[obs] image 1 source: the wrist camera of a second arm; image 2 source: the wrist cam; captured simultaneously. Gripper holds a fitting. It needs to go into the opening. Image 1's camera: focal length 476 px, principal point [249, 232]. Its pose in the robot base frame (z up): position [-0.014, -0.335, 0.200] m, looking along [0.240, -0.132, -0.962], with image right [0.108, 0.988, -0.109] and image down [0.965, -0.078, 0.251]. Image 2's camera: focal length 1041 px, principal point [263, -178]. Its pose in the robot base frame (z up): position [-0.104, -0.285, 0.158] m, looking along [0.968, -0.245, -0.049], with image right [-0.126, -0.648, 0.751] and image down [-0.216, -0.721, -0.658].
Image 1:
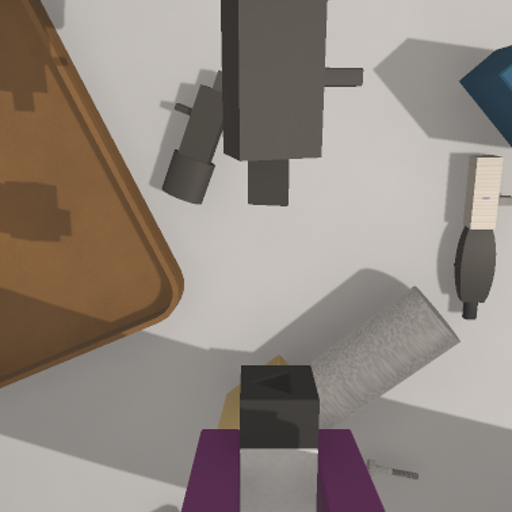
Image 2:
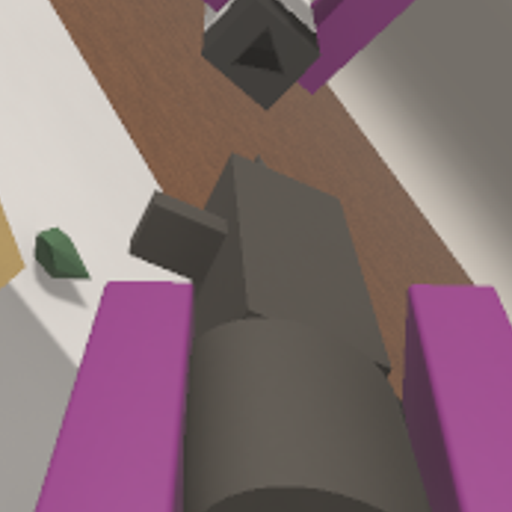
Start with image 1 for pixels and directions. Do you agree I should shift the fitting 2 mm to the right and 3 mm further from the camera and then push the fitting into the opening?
Not yet. That move goes the wrong way. Swing the fitting's rear end 4° further from the camera, pivoting on its tip. Twist it 16° clockwise, as seen from its rear end. Shift the fitting 2 mm to the right and 3 mm nearer to the camera. Then push it straight in.
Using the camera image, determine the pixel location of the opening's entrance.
[277, 381]
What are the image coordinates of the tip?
[270, 203]
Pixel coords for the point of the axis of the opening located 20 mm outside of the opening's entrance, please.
[279, 264]
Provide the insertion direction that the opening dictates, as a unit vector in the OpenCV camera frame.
[0.00, 0.98, 0.21]
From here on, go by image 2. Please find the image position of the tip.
[259, 183]
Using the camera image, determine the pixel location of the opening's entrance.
[261, 55]
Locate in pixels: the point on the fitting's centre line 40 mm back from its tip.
[299, 436]
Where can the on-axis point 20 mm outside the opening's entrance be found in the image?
[265, 120]
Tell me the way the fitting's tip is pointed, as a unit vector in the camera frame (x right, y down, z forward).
[-0.08, -0.12, 0.99]
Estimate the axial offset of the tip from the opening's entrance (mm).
29 mm
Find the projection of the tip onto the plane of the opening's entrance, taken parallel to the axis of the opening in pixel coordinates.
[255, 75]
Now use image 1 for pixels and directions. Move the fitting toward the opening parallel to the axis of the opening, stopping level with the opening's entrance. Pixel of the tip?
[268, 373]
